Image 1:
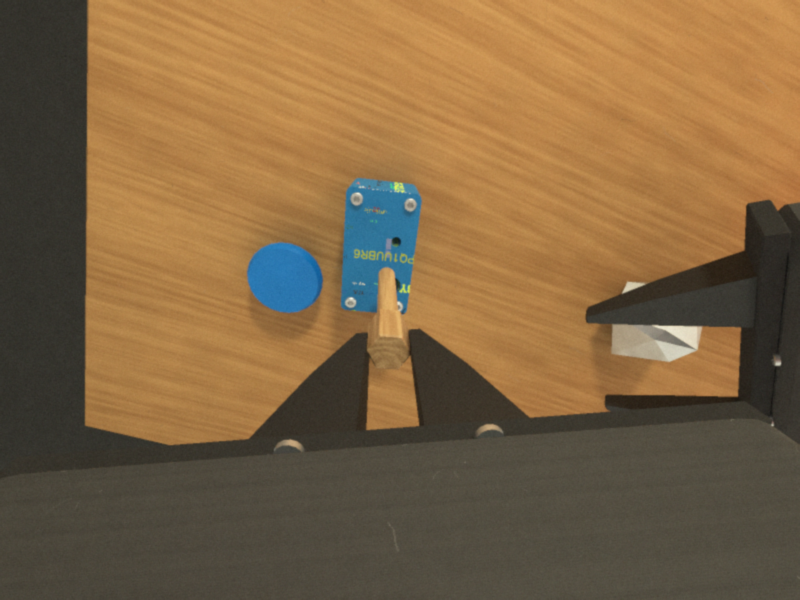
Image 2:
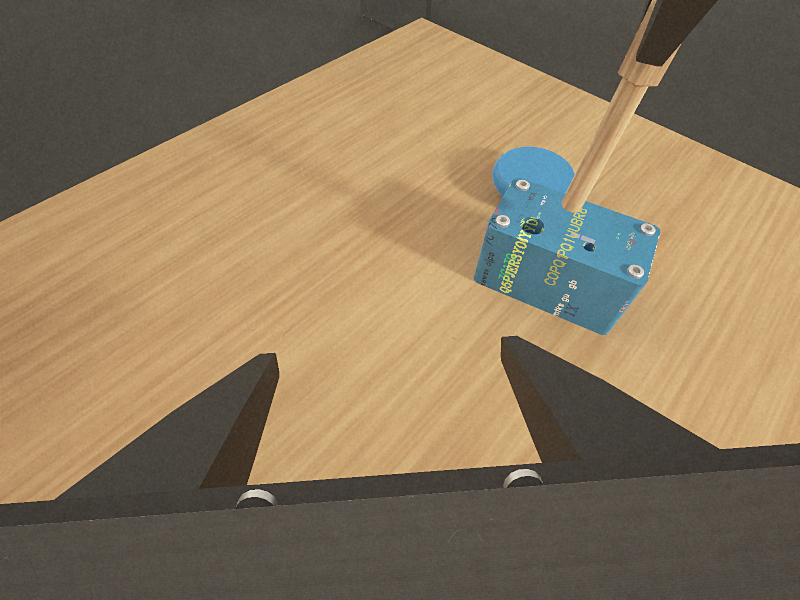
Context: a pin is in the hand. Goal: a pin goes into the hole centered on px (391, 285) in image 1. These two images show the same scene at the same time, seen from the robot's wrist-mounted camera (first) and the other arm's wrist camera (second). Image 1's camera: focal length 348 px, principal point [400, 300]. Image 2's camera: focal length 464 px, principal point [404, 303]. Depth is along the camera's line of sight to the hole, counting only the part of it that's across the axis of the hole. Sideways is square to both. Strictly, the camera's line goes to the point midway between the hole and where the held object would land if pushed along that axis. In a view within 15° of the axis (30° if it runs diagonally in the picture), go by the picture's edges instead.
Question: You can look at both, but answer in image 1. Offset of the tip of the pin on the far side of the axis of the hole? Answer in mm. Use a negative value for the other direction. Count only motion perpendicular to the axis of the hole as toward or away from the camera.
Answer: -11.6
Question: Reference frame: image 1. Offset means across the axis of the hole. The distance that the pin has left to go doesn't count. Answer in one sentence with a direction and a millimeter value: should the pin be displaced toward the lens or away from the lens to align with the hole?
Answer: It should be displaced 11.6 mm away from the lens.
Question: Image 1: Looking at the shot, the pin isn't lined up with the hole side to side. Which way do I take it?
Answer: Right
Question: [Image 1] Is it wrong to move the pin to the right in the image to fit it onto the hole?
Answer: No
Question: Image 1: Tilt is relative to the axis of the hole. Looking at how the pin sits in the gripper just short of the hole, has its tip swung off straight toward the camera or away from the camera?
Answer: Its tip has swung 2° away from the camera.
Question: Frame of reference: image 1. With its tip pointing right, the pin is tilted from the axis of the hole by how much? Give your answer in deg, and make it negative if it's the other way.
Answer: -1
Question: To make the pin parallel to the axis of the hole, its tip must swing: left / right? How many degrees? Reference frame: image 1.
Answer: right, 1 deg
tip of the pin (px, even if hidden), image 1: [386, 274]
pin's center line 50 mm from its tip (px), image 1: [387, 318]
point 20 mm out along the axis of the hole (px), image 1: [391, 301]
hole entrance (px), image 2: [532, 225]
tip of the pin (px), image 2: [571, 205]
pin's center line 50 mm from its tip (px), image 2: [630, 90]
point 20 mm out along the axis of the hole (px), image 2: [546, 189]
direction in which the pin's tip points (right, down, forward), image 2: [-0.08, 0.55, 0.83]
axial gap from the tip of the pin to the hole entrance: 13.6 mm
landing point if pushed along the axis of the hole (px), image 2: [560, 229]
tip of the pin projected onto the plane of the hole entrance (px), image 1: [386, 265]
